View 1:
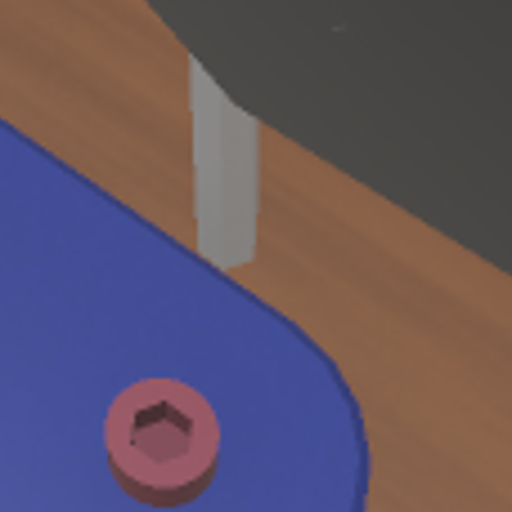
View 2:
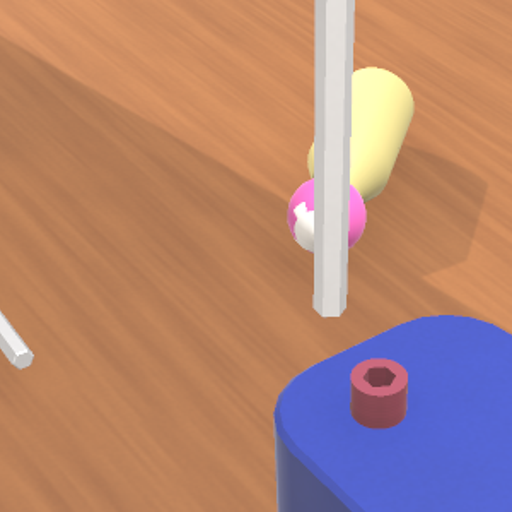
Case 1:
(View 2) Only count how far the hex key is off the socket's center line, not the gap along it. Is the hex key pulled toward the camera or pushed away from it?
pulled

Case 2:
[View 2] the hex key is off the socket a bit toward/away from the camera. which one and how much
toward, 6 mm

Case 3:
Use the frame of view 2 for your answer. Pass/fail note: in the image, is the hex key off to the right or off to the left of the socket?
Off to the left
